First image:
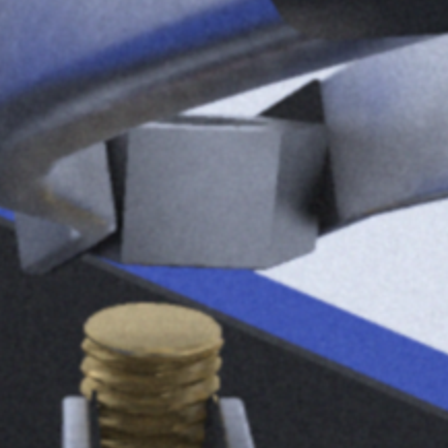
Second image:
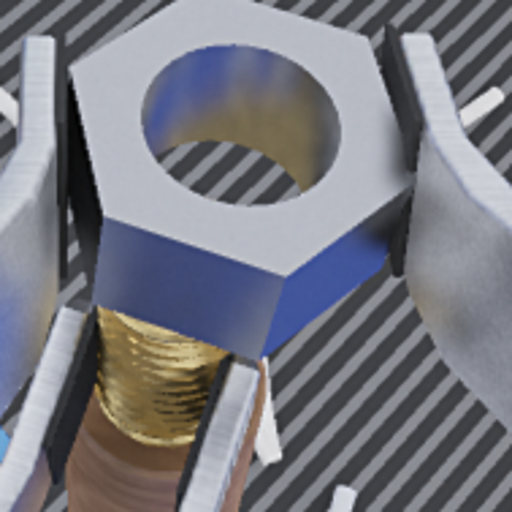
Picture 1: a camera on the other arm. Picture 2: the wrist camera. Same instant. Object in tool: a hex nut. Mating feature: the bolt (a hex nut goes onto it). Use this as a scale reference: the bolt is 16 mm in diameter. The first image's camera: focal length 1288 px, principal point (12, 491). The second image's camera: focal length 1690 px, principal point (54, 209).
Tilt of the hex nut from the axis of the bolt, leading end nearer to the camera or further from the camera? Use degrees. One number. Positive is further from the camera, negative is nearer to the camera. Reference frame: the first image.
-7

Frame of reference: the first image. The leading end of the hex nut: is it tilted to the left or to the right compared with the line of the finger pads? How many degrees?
4 degrees left

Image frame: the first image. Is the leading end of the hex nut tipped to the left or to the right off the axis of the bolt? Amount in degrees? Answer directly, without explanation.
1 degree left

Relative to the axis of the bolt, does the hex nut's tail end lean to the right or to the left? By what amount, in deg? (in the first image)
1 degree right

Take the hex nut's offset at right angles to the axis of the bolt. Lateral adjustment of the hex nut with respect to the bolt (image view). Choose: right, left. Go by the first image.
Left

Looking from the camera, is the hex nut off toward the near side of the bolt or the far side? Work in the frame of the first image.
Far side
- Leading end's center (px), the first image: (181, 247)
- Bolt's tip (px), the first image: (152, 324)
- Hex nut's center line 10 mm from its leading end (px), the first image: (188, 154)
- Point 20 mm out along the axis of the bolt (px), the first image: (162, 145)
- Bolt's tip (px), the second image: (178, 263)
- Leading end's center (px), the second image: (218, 216)
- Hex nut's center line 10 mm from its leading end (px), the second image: (234, 148)
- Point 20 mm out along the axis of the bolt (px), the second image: (189, 155)
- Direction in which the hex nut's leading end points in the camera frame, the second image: [-0.06, 0.56, 0.83]
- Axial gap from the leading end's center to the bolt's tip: 8.5 mm
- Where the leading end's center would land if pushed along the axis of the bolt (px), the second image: (211, 258)
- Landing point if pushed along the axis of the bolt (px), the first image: (176, 320)

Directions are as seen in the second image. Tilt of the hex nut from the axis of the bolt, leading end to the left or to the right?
Left

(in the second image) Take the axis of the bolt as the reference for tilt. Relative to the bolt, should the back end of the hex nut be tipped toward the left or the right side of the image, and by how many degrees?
Toward the left side, 3 degrees
